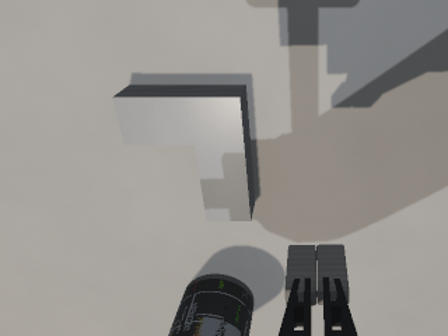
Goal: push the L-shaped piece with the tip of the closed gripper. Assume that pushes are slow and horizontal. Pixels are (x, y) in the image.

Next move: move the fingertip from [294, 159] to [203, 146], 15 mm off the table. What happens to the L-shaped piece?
It slides along with almost no turn.
